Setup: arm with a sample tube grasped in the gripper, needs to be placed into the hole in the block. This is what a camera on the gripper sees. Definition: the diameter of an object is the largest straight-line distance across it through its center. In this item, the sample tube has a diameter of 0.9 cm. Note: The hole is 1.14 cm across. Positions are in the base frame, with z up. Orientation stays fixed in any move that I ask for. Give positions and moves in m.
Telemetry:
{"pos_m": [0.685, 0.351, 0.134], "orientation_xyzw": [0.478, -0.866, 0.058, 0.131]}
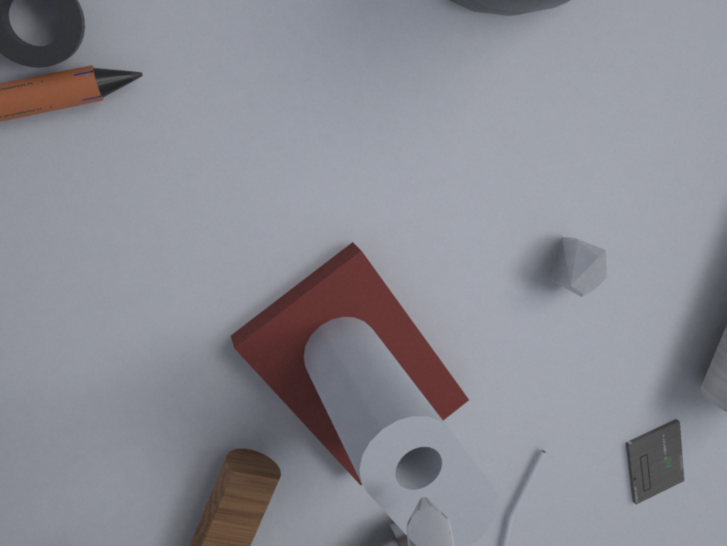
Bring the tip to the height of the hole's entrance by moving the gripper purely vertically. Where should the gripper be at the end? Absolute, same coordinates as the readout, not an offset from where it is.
[0.685, 0.351, 0.126]

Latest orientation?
[0.478, -0.866, 0.058, 0.131]
